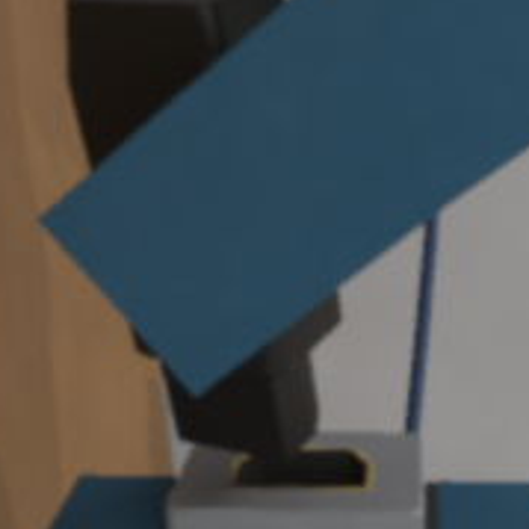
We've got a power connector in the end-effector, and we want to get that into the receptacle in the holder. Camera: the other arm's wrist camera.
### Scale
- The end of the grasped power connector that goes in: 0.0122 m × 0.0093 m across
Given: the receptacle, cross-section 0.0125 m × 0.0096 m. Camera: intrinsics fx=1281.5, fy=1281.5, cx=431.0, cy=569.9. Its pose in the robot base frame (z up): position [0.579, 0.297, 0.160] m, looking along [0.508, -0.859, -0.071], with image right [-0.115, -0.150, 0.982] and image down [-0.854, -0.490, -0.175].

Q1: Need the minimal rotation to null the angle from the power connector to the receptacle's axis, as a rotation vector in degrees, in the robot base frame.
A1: [6, -2, -10]

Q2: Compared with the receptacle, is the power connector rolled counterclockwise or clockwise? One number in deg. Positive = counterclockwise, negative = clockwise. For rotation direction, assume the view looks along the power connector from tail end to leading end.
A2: -27

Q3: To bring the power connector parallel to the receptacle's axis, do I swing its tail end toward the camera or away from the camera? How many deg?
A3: Away, 10°

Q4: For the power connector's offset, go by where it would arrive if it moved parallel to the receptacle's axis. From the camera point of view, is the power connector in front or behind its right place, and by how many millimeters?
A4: Behind, 2.7 mm

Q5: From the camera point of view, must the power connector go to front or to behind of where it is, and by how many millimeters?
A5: To front, 2.7 mm

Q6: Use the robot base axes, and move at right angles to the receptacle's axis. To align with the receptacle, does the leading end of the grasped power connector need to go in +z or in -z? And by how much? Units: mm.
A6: +z, 4.3 mm

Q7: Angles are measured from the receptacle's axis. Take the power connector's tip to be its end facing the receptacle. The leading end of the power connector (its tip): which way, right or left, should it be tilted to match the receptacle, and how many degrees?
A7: Left, 7°

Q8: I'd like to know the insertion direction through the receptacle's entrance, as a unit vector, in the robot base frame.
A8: [-0.53, -0.82, -0.21]

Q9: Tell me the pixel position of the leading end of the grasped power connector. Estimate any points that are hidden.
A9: (258, 428)

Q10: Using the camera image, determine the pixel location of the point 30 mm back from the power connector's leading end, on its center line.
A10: (196, 116)

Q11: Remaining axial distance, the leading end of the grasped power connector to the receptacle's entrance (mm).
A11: 3.0 mm

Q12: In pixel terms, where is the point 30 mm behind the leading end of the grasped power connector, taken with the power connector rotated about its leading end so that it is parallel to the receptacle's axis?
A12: (243, 100)

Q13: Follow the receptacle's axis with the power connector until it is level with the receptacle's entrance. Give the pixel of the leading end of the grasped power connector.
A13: (259, 458)
